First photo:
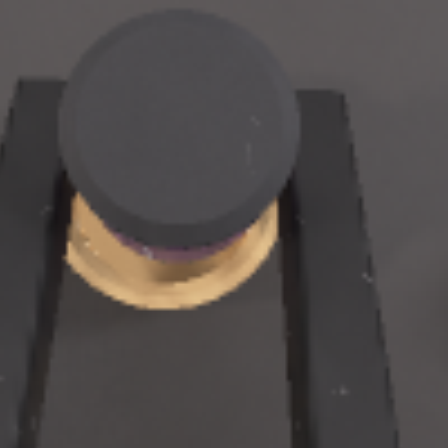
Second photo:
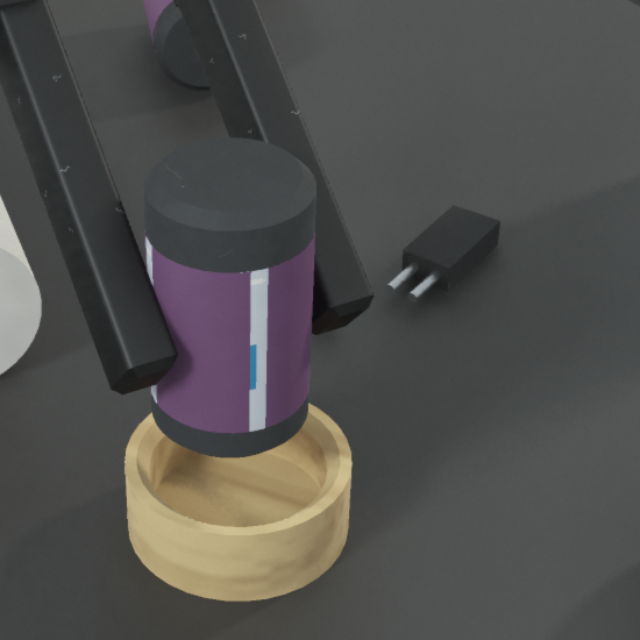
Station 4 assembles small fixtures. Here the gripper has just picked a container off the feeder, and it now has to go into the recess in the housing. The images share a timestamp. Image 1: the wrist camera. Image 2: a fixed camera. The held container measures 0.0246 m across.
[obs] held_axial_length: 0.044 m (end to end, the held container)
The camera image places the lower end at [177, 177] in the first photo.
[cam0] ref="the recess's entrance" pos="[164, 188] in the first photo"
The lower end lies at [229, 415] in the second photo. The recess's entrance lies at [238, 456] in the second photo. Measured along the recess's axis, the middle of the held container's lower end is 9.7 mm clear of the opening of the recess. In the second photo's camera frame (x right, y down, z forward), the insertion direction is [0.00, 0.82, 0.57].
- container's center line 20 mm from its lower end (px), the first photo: [177, 157]
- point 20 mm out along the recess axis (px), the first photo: [163, 171]
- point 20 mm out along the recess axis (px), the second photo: [238, 358]
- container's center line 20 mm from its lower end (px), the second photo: [229, 311]
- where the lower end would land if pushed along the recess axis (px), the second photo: [229, 462]
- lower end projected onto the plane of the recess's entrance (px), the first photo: [176, 185]
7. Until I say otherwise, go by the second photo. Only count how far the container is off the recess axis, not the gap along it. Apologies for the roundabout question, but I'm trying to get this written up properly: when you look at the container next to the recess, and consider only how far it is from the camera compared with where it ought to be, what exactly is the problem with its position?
It's too close to the camera
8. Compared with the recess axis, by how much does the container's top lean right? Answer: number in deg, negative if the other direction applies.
0
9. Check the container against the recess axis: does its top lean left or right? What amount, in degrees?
0°
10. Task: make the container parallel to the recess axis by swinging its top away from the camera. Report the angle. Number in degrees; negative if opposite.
0
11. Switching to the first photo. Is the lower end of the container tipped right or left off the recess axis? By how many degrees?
0°
